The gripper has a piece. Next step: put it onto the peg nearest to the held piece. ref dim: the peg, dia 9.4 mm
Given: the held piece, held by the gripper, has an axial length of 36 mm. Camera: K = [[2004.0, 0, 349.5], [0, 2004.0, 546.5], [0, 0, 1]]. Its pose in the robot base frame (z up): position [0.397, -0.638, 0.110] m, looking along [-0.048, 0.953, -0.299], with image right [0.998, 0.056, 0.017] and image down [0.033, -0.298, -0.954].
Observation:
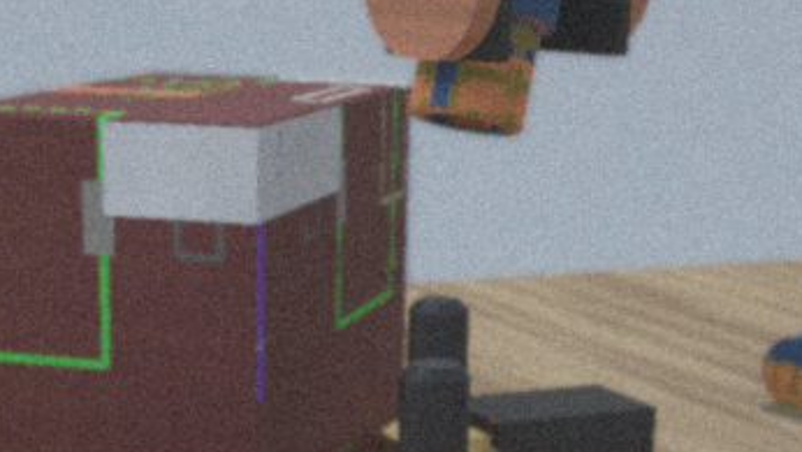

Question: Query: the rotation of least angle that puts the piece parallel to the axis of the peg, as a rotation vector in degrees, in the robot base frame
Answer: [14, -9, 0]
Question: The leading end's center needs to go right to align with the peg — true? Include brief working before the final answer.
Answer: Leading end at (464, 123), peg at (435, 363)
Gap along the axis ≈ 30.7 mm
Pushed straight on, it lands at (456, 368)
Its miss has a component of 21.6 px right
Scale that way ≈ 7.81 px/mm
Offset = 21.6 / 7.81 = 2.8 mm
Answer: No
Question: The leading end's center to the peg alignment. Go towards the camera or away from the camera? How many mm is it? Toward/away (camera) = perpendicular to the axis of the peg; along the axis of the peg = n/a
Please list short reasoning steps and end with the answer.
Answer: Leading end at (464, 123), peg at (435, 363)
Gap along the axis ≈ 30.7 mm
Pushed straight on, it lands at (456, 368)
Its miss has a component of 3.9 px towards the camera
Scale that way ≈ 1.65 px/mm
Offset = 3.9 / 1.65 = 2.4 mm
Answer: Away, 2.4 mm
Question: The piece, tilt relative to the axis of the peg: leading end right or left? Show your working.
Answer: Leading end at (464, 123)
10 mm back along its center line: (479, 42)
If it were straight, that would be at (467, 39)
The difference has a component of 12.3 px right
At about 8.2 px/mm, that's 12.3 / 8.2 = 1.5 mm
Its top leans asin(1.5 / 10) = 9° that way, so its leading end points left
Answer: Left
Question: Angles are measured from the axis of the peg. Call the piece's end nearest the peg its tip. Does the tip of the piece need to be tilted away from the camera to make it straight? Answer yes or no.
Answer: yes
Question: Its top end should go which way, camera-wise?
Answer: Toward the camera.
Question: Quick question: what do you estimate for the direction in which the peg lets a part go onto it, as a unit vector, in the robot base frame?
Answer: [0.00, 0.00, -1.00]
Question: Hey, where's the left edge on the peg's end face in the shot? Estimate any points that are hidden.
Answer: (411, 362)
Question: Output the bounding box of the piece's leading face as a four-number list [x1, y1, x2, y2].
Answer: [408, 109, 522, 137]
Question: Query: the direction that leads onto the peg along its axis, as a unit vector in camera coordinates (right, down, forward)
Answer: [-0.02, 0.95, 0.30]
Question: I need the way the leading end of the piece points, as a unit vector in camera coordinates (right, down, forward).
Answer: [-0.18, 0.98, 0.06]
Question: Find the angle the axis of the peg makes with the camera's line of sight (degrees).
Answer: 78°
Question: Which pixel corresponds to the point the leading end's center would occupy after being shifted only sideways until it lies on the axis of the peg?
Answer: (442, 121)
